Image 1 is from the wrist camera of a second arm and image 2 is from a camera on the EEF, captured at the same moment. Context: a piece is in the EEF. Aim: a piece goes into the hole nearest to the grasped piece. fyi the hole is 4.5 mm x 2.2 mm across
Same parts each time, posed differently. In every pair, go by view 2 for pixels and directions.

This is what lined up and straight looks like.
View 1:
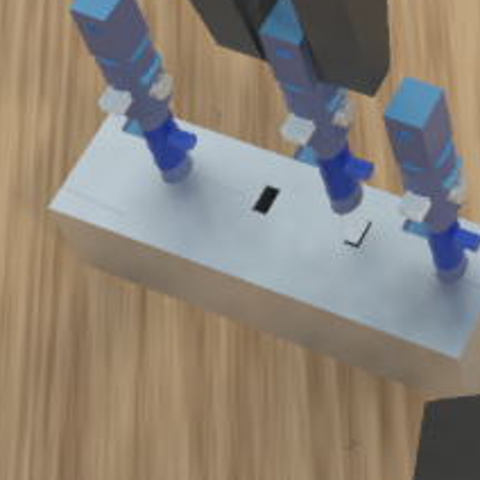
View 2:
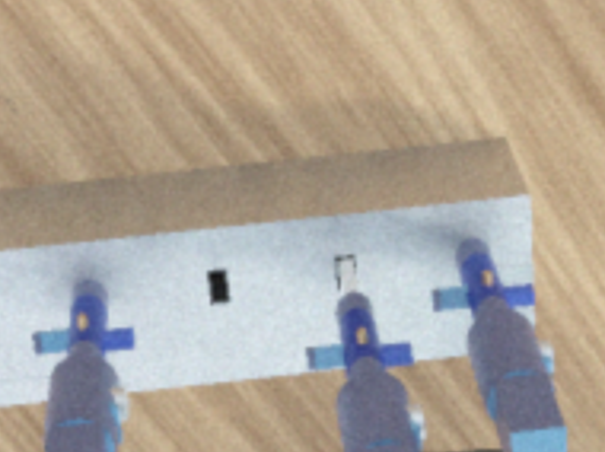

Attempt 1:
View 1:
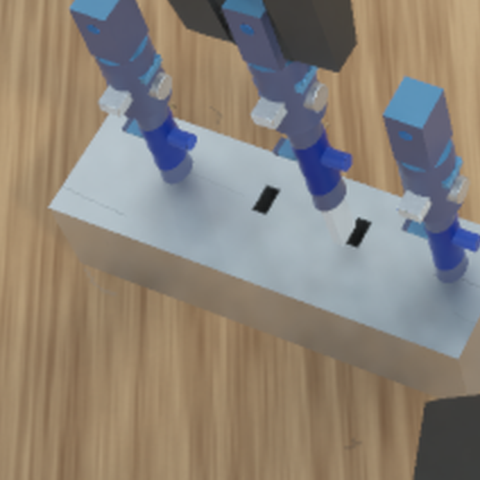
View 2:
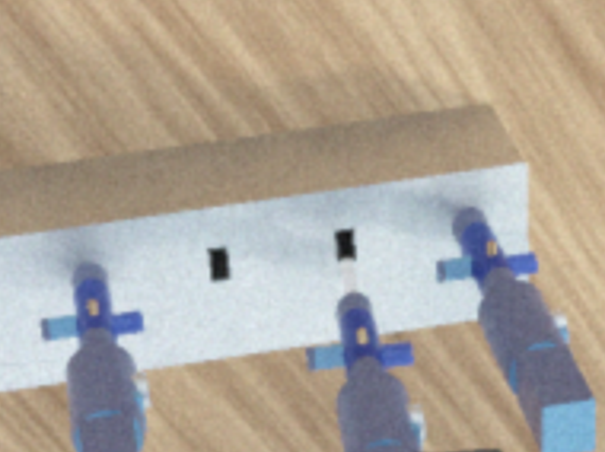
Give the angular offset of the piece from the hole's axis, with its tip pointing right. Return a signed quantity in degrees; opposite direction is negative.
3.9
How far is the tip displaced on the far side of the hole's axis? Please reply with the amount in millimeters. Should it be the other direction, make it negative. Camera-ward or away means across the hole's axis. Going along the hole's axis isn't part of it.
2.1
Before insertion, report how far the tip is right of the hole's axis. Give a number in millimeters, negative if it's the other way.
-1.1
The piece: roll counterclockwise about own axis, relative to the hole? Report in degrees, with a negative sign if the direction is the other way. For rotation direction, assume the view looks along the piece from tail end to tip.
0.0
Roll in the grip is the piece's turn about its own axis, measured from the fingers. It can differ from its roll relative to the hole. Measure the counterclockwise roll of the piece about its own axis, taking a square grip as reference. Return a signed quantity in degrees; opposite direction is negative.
0.0

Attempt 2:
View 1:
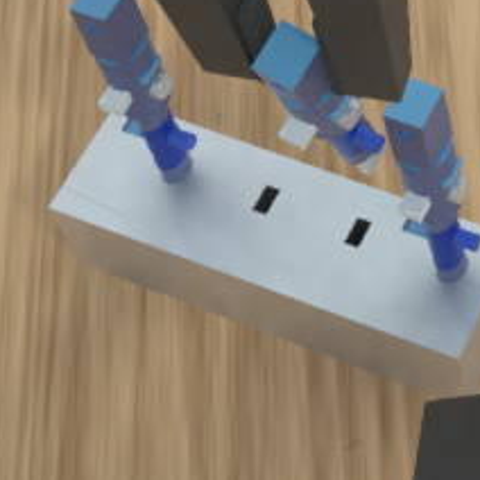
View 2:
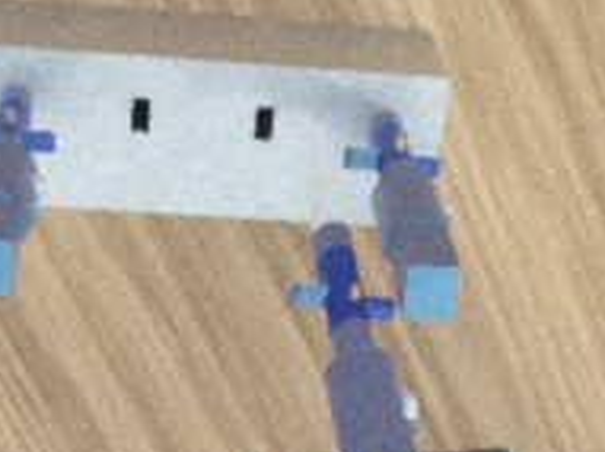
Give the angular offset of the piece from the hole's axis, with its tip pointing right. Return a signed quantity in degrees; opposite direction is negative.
-2.0
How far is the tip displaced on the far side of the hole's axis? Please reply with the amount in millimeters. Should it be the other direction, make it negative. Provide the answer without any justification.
-0.7
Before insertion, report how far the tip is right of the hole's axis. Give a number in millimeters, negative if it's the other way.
5.3
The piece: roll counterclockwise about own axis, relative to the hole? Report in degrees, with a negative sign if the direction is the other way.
-7.8
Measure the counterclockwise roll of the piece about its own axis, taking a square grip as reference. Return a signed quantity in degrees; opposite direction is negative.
-19.0
